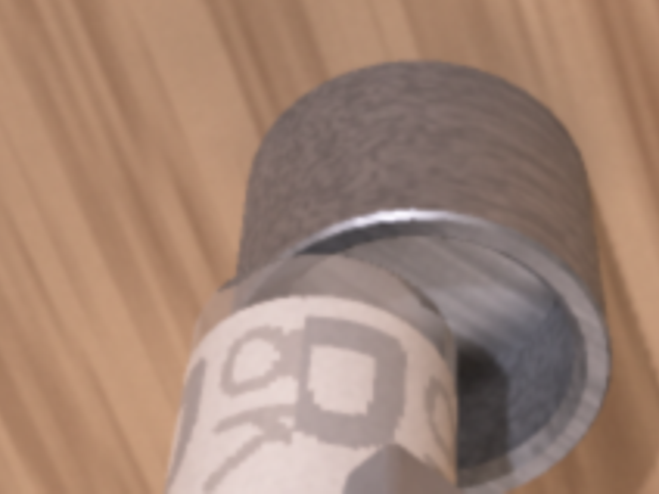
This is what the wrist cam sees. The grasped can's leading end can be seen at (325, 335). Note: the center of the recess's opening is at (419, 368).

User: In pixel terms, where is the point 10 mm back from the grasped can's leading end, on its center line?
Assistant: (315, 444)

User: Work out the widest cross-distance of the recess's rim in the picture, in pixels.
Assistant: 312 px

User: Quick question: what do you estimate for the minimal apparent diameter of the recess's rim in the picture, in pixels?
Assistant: 238 px

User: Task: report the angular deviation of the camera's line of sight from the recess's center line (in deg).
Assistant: 46 degrees

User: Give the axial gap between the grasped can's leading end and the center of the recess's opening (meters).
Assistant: 0.0023 m

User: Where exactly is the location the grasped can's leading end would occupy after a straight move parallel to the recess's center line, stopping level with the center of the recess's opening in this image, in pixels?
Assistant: (327, 313)

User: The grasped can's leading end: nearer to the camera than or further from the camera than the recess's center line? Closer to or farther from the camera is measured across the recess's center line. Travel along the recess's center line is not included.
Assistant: Nearer

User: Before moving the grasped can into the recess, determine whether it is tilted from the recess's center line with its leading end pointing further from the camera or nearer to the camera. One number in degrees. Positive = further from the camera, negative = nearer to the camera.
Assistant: -2

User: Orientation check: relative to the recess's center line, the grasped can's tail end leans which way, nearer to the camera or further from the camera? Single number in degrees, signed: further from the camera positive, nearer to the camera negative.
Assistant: 2

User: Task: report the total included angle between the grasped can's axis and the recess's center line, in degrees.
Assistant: 3 degrees
